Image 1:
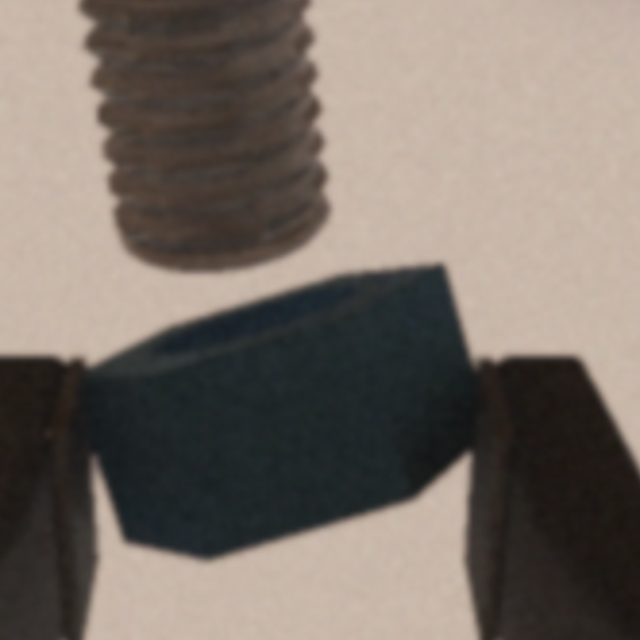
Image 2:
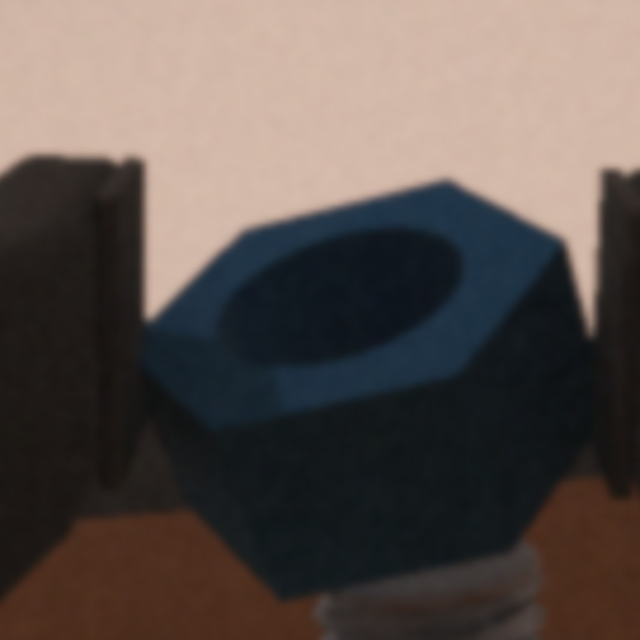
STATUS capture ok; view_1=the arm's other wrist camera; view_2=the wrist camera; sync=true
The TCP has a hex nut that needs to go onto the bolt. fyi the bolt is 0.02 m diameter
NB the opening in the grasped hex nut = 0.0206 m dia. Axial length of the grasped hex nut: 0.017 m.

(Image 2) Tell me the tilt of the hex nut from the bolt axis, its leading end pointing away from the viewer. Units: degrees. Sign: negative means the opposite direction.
+19
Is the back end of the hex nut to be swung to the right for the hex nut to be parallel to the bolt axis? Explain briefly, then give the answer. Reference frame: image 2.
Leading end at (396, 462)
10 mm back along its center line: (363, 365)
If it were straight, that would be at (387, 346)
The difference has a component of 24.3 px to the left
At about 12.15 px/mm, that's 24.3 / 12.15 = 2.0 mm
Its back end leans asin(2.0 / 10) = 12° that way, so its leading end points to the right
Answer: Yes
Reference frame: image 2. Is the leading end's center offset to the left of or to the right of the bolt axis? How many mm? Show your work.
Leading end at (396, 462), bolt at (425, 557)
Gap along the axis ≈ 8.9 mm
Pushed straight on, it lands at (404, 562)
Its miss has a component of 20.7 px to the left
Scale that way ≈ 11.73 px/mm
Offset = 20.7 / 11.73 = 1.8 mm
Answer: Left, 1.8 mm
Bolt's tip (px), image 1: (224, 229)
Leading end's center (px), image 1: (254, 319)
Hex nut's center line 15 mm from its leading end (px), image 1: (300, 469)
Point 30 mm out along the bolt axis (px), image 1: (260, 501)
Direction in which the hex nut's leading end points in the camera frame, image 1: [-0.29, -0.93, -0.22]
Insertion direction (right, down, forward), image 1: [-0.10, -0.84, -0.54]
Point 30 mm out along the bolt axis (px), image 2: (397, 212)
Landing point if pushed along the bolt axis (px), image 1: (243, 232)
